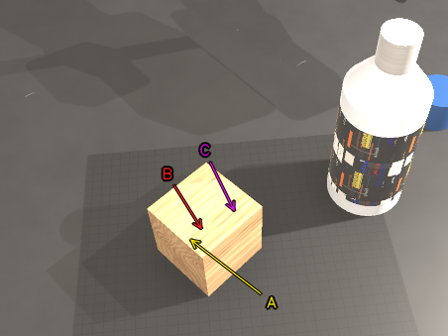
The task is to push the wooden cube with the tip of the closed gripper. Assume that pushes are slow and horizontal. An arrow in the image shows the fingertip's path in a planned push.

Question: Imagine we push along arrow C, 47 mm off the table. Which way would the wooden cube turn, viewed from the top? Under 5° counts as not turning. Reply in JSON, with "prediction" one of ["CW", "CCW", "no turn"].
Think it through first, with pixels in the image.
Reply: The push goes from (210, 162) to (233, 210).
In the image, it goes mostly down.
The center of mass is at (207, 229). Projected to the push's height, it's at (205, 217).
The push's line passes right of the center of mass.
Pushing down, right of the center of mass, turns it clockwise.
Answer: {"prediction": "CW"}
